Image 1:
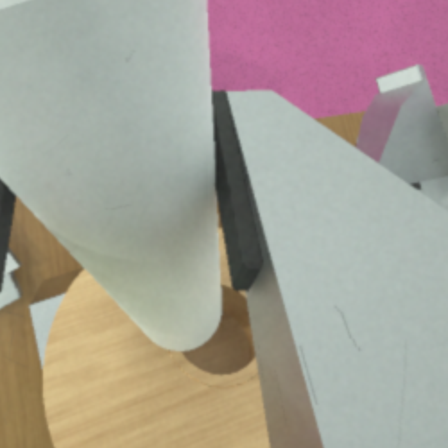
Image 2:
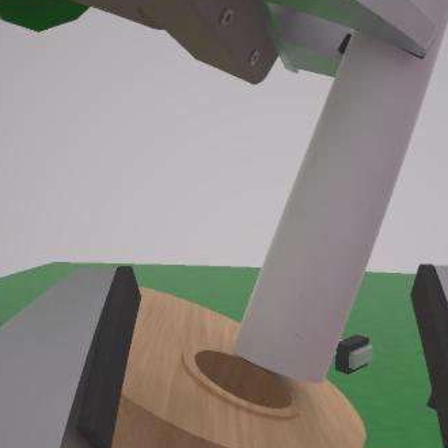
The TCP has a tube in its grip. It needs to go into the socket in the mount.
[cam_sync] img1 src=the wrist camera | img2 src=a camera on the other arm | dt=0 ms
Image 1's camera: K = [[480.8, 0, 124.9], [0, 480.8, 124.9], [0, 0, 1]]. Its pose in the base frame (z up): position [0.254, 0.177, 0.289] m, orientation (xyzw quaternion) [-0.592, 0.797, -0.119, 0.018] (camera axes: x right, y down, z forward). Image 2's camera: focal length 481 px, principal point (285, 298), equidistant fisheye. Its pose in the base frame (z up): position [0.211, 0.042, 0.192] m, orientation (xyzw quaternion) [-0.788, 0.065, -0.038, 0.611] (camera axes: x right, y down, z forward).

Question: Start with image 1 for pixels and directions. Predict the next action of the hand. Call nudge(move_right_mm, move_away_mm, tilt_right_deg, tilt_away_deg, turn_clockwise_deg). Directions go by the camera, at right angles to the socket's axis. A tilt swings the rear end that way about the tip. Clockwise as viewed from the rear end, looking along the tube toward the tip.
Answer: nudge(12.0, -1.5, 5, 9, 0)
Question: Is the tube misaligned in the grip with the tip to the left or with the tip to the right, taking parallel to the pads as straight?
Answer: right
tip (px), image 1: (178, 304)
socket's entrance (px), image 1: (216, 326)
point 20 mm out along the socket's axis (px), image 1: (225, 302)
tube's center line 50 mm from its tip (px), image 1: (156, 253)
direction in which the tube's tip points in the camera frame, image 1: [0.18, 0.52, 0.84]
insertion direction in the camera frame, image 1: [0.04, 0.62, 0.78]
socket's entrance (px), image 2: (243, 378)
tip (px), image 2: (277, 365)
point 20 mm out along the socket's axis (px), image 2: (281, 302)
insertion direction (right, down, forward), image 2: [-0.44, 0.88, 0.16]
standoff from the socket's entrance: 3.5 mm
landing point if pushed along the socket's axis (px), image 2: (271, 376)
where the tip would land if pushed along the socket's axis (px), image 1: (177, 308)
